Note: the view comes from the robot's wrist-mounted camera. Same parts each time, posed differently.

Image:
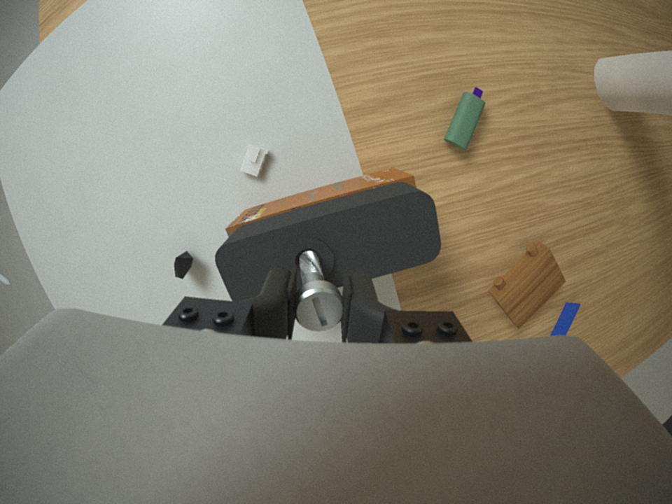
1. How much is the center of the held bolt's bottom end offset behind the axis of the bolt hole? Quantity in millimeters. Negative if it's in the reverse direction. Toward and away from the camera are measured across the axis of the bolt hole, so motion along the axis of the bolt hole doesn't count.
-2.0

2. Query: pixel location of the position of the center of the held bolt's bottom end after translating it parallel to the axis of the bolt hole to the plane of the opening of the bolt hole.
(308, 257)

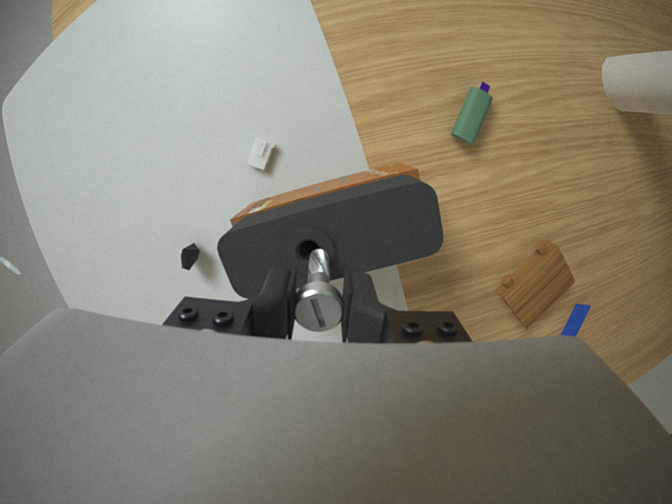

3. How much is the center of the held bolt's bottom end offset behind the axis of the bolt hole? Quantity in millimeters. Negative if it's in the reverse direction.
0.3

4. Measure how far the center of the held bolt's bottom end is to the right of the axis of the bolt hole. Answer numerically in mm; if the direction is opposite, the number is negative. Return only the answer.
4.6

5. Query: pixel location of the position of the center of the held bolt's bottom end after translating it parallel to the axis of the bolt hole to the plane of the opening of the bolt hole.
(319, 254)

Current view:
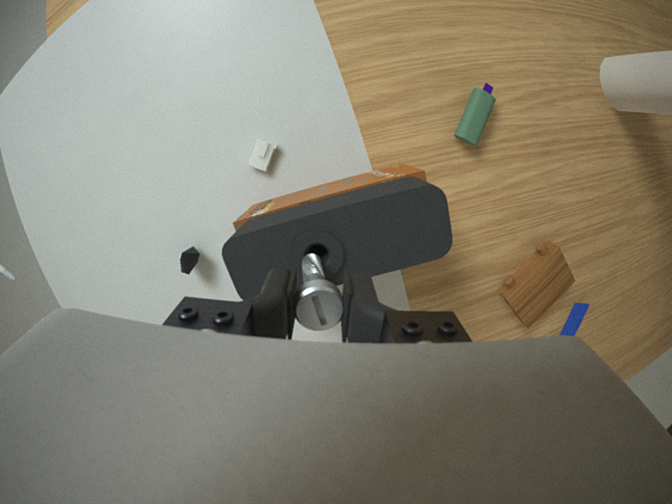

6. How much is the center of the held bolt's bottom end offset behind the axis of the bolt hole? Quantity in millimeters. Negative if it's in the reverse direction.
2.9

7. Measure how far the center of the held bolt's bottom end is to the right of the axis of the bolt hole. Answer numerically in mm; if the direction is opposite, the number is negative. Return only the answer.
-2.4

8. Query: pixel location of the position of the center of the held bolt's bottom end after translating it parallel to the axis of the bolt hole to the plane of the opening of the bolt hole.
(311, 261)

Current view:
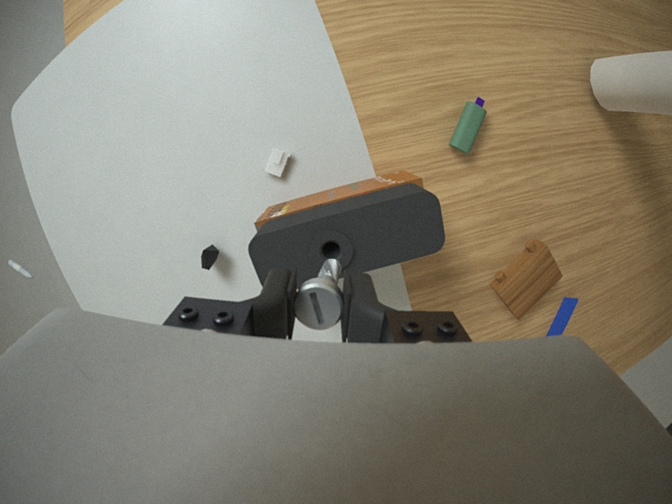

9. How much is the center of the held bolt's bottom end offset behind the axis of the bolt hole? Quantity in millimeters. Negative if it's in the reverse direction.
-1.5

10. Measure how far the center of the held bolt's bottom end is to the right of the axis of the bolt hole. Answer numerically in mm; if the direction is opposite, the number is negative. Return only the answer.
0.1

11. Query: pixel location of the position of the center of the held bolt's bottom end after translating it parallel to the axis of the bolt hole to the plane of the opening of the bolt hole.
(331, 248)

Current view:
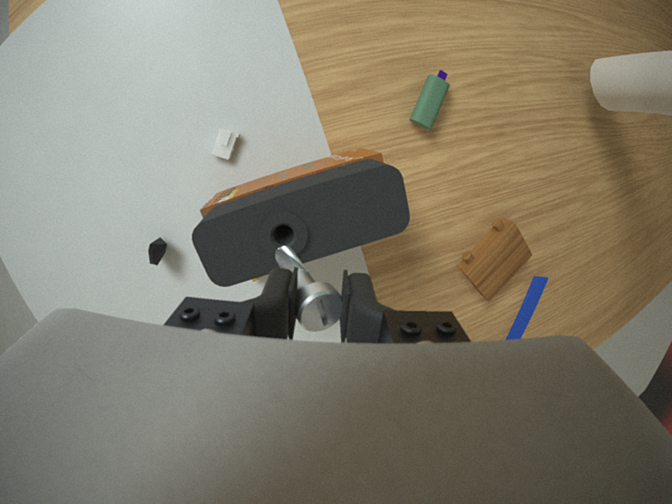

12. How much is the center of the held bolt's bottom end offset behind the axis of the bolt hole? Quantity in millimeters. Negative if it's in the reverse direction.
3.8

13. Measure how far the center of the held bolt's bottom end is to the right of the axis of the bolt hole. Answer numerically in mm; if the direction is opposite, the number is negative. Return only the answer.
0.1

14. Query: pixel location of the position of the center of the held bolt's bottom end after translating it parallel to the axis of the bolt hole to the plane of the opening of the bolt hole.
(283, 243)
